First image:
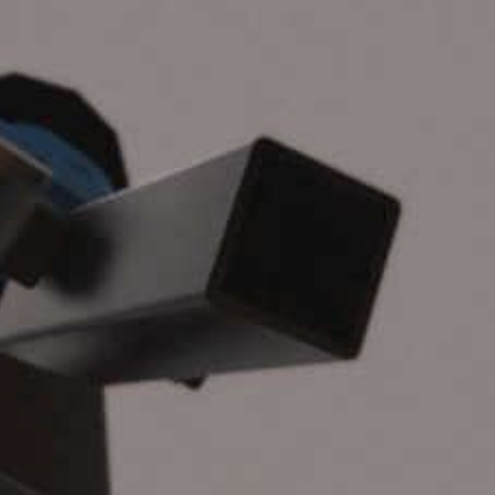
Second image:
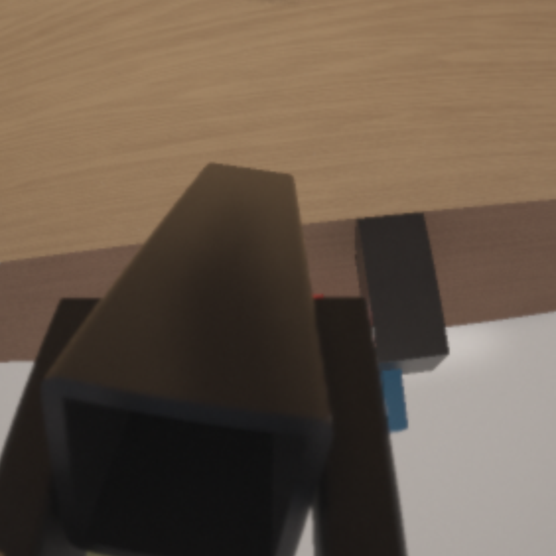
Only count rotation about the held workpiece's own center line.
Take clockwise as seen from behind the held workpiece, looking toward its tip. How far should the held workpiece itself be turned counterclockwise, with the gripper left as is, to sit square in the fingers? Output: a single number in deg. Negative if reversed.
10
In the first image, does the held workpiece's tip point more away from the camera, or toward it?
Toward
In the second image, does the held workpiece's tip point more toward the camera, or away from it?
Away
